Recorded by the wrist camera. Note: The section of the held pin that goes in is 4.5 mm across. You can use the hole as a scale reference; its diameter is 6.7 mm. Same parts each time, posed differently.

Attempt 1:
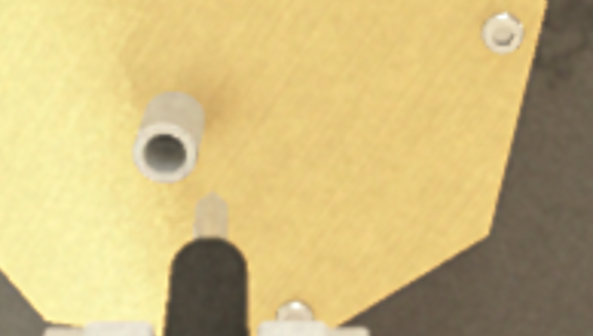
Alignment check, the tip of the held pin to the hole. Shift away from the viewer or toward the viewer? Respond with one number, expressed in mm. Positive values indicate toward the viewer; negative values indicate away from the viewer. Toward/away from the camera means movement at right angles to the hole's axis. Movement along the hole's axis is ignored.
-7.8

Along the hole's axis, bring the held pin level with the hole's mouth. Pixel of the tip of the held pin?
[225, 120]

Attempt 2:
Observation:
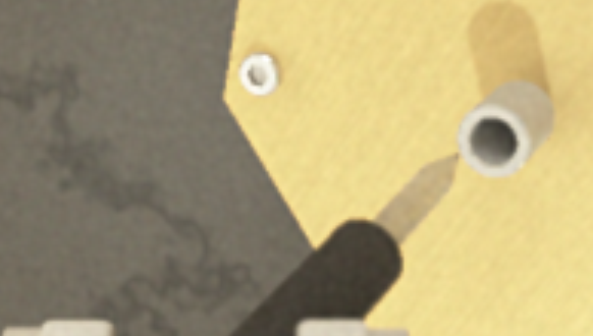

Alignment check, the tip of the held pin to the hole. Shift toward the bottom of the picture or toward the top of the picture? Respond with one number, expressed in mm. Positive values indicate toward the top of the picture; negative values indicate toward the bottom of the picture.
-0.2

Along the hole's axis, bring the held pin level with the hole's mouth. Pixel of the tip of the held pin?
[475, 138]

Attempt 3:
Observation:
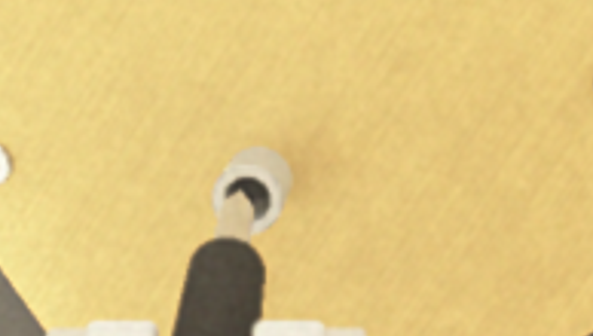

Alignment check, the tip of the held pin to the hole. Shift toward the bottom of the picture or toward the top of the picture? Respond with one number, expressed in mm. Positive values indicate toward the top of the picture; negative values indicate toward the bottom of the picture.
-2.6

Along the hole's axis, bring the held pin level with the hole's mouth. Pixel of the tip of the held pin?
[246, 182]

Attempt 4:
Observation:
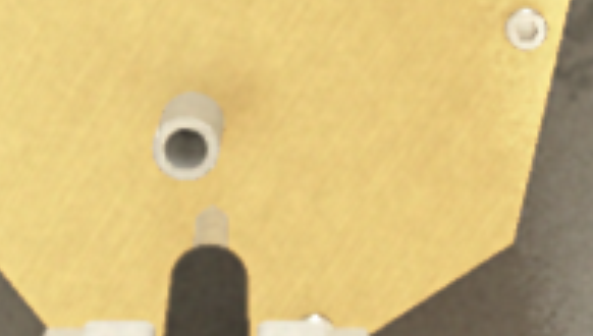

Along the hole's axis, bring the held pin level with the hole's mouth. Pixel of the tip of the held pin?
[221, 155]

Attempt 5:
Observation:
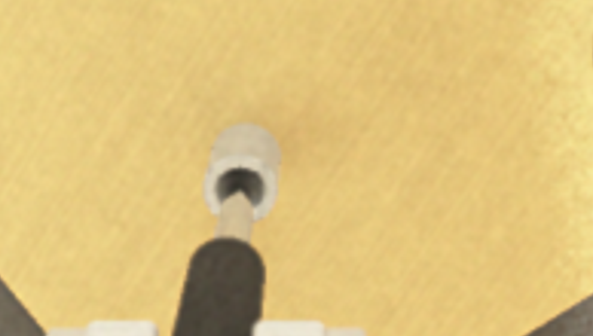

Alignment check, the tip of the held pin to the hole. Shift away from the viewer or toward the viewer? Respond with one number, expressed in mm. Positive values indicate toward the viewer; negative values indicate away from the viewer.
0.0

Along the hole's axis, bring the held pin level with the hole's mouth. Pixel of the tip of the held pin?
[240, 191]
